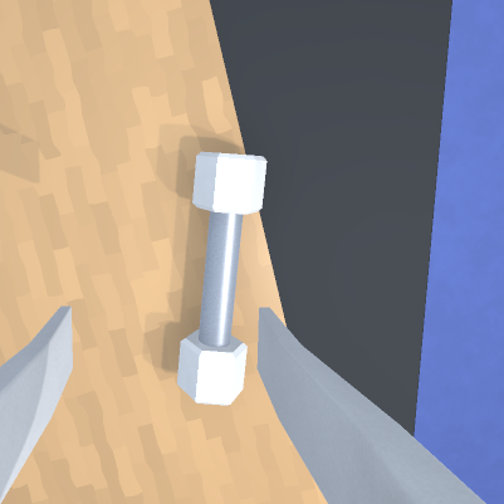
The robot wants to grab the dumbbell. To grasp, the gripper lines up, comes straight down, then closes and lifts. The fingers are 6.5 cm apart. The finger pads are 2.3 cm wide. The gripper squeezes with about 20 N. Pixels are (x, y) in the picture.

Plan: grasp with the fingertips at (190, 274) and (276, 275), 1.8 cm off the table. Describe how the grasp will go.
It's held firmly, and lifts cleanly.
